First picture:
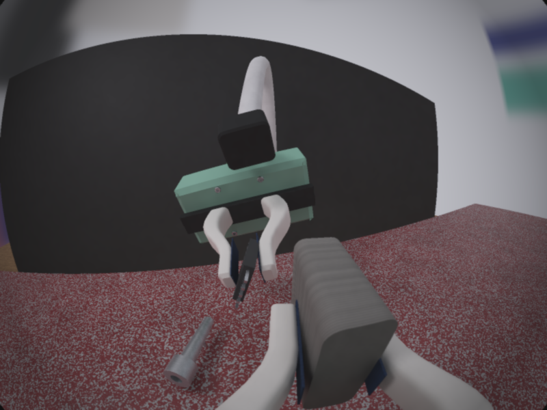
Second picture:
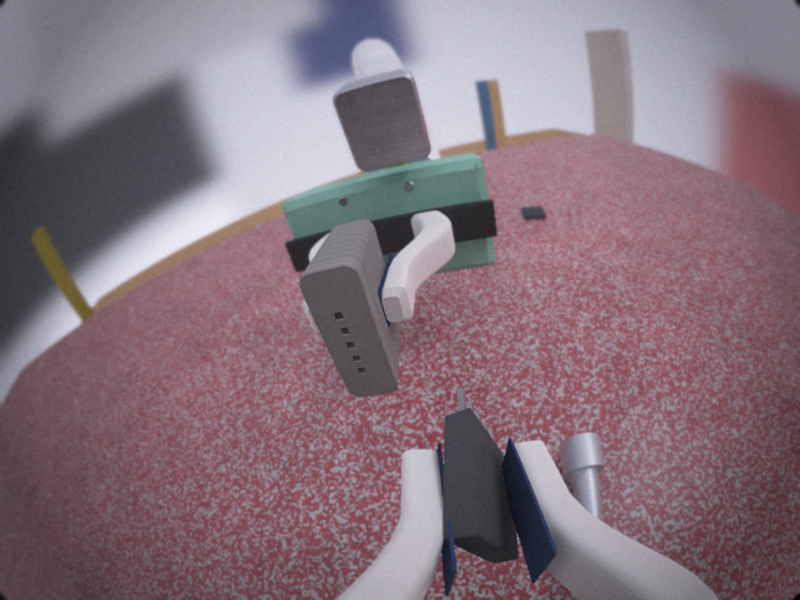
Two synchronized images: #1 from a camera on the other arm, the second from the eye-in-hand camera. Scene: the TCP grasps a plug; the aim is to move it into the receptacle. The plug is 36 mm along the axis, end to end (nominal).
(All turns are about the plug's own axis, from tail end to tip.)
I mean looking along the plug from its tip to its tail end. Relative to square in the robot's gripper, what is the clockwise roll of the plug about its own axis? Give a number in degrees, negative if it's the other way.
31
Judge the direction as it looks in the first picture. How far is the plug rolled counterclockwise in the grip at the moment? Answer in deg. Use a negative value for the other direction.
-31
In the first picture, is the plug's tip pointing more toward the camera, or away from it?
toward
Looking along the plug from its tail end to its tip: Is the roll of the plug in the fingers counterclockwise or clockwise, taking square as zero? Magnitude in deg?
counterclockwise, 31°
